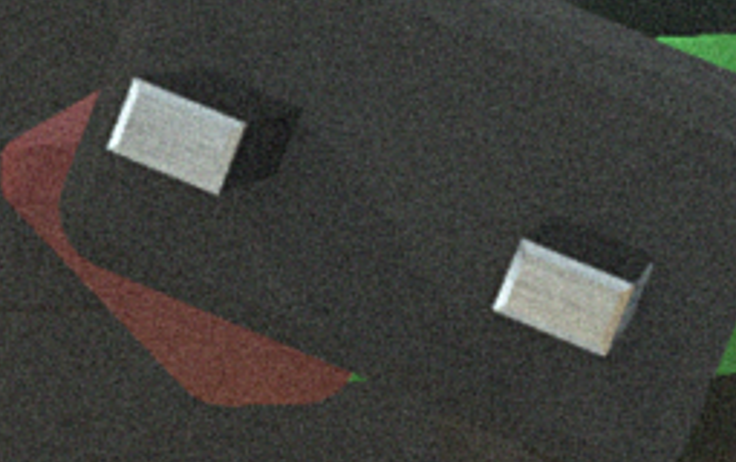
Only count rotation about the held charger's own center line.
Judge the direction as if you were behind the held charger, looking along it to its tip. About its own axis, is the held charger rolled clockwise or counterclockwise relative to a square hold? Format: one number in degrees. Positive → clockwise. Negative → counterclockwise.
-24.1

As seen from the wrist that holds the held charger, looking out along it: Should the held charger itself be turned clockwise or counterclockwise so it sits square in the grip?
Clockwise

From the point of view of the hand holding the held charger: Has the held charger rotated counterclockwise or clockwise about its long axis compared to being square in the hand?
Counterclockwise
